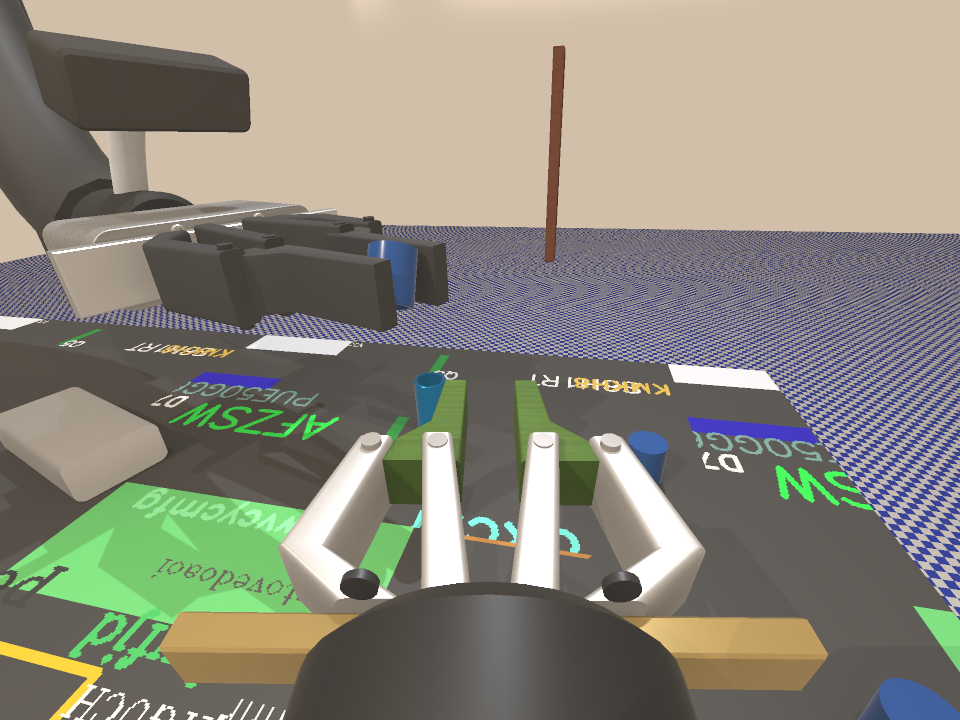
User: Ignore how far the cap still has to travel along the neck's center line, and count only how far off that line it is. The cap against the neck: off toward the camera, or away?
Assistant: away
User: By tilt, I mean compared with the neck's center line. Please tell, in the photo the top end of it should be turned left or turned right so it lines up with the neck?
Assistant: left
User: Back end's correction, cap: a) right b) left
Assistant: b
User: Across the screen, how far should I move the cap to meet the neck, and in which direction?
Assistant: 10.6 mm to the right
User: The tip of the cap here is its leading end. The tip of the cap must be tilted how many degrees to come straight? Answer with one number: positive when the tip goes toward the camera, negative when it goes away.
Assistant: -28°
